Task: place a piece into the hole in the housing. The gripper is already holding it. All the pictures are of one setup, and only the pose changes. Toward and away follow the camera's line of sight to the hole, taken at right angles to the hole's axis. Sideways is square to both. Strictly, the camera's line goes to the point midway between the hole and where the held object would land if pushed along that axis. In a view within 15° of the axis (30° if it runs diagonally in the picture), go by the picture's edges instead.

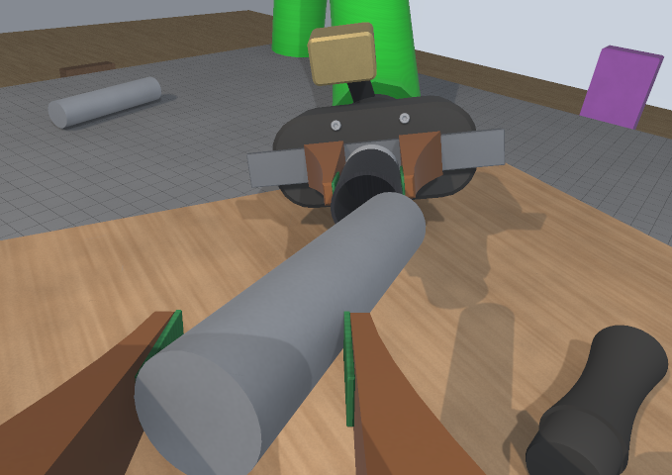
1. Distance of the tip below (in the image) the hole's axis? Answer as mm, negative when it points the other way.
0
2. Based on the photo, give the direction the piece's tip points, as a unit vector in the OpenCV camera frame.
[0.38, -0.28, 0.88]

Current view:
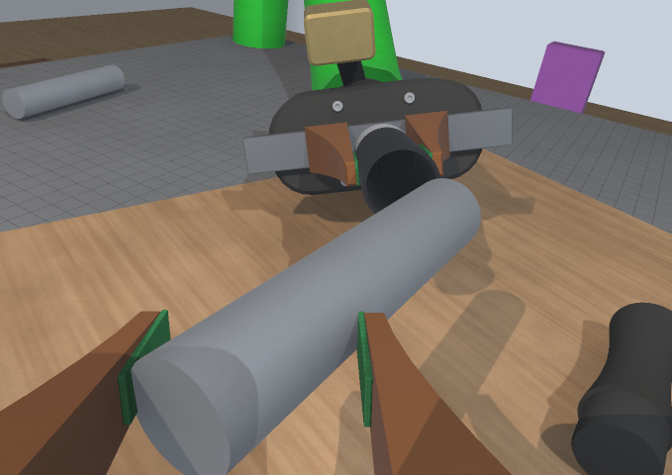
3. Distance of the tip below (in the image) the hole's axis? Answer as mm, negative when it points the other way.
5
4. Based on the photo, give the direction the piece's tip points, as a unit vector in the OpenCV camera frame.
[0.55, -0.33, 0.77]

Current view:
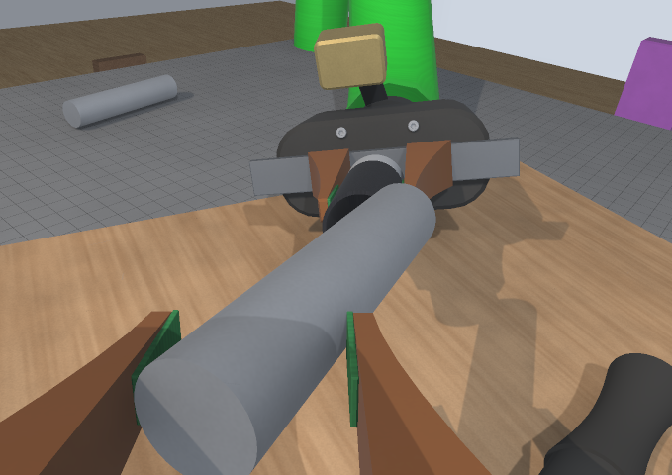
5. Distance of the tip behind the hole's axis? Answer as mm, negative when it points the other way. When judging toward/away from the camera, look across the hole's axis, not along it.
-9
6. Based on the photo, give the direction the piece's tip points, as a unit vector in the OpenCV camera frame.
[0.41, -0.32, 0.86]

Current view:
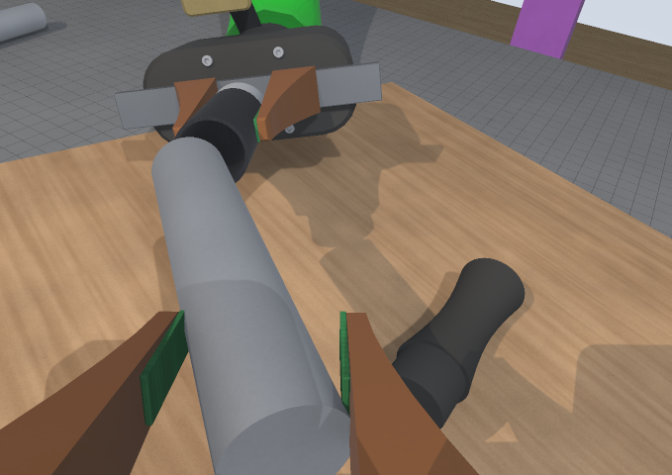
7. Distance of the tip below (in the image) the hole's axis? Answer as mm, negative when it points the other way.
-1
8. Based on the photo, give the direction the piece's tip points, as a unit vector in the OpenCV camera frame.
[-0.34, -0.50, 0.79]

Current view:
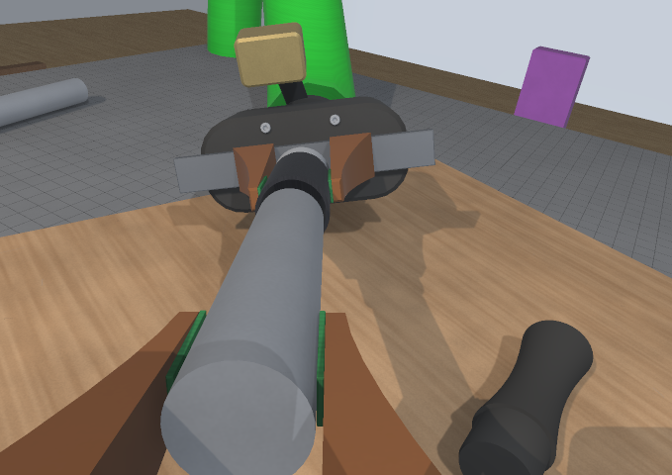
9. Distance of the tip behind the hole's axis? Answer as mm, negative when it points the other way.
0
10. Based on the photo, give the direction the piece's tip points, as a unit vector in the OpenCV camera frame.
[0.01, -0.30, 0.95]

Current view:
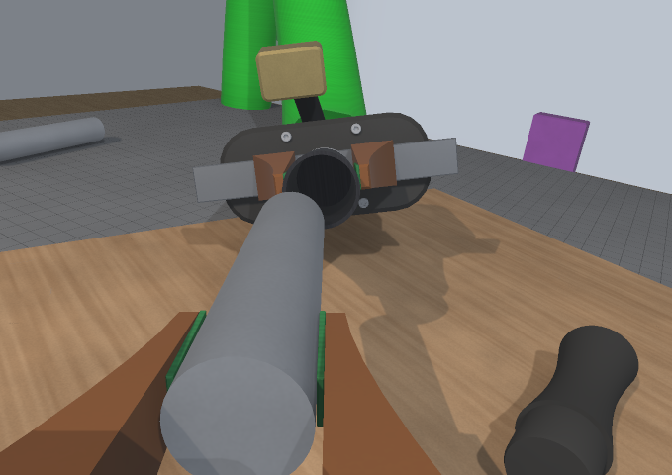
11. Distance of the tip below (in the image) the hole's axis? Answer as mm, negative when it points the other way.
10
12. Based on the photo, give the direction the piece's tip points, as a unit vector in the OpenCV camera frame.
[0.01, -0.29, 0.96]

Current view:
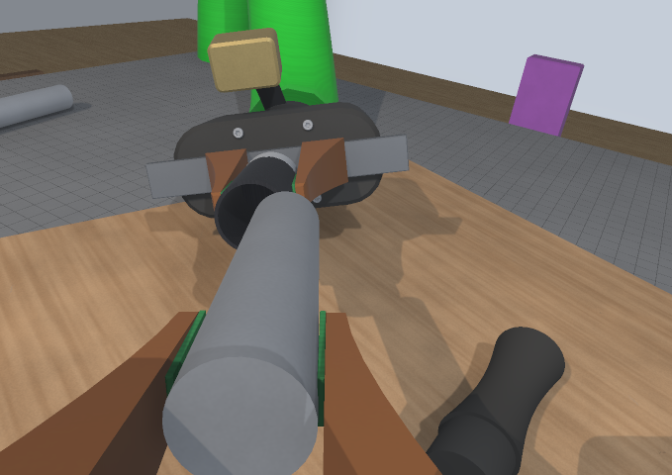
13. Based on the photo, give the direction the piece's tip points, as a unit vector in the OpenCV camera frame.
[-0.01, -0.29, 0.96]
